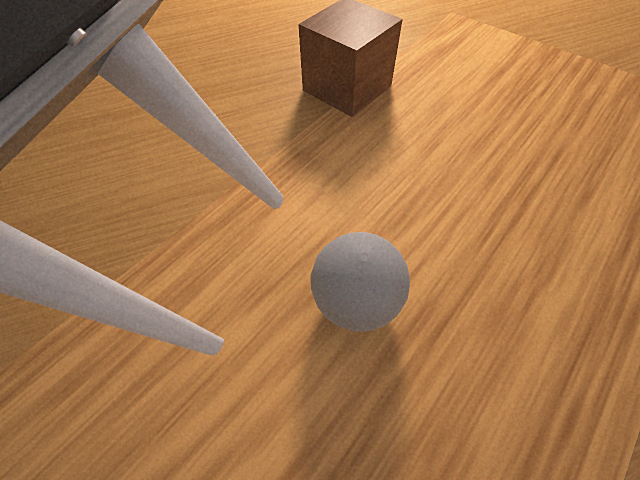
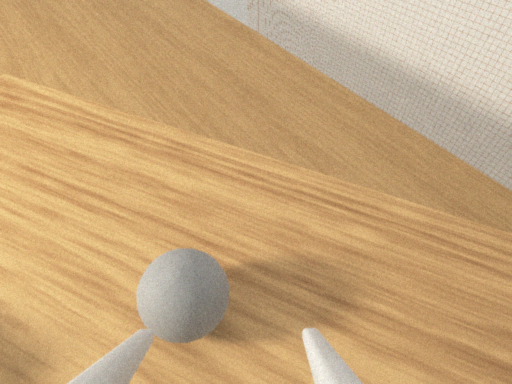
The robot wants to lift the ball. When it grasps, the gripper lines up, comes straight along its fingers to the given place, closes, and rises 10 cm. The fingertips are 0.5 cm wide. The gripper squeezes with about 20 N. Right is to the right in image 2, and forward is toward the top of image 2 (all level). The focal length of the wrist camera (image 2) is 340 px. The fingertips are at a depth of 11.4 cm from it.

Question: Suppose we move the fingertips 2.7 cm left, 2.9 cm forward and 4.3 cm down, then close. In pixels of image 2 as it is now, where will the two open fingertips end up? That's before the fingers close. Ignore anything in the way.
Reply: [130, 300] and [233, 299]

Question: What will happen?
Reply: It's held firmly, and lifts cleanly.

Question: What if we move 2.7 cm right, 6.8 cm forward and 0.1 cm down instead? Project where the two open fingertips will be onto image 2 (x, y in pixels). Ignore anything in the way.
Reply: [240, 183] and [348, 182]

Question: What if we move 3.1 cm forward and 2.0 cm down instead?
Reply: [178, 275] and [291, 274]
